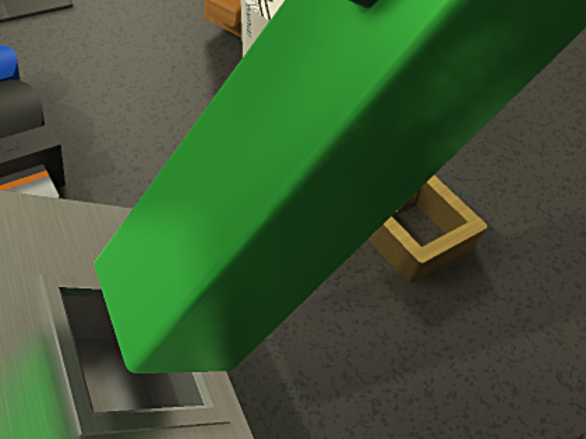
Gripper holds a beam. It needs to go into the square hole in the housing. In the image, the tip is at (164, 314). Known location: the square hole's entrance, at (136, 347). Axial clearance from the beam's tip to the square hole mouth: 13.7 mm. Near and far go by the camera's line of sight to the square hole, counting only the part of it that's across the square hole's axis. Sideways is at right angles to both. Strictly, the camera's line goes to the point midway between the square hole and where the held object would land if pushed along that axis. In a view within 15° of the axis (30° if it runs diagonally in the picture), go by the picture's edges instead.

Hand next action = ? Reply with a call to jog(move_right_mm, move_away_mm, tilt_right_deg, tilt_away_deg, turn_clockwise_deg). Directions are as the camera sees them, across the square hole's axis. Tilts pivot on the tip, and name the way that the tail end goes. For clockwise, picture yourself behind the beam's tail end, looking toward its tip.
jog(0.0, 0.0, 0, 0, 0)

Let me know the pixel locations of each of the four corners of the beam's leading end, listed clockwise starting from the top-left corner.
(91, 258), (193, 266), (237, 370), (128, 373)

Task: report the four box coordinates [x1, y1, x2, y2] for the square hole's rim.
[65, 292, 207, 408]

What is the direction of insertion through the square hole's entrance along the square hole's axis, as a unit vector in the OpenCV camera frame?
[-0.51, 0.68, 0.53]

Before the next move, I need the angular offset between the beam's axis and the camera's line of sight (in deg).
49°

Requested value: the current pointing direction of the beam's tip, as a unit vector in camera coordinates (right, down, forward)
[-0.51, 0.68, 0.53]

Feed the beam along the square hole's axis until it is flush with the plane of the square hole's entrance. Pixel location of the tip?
(136, 347)
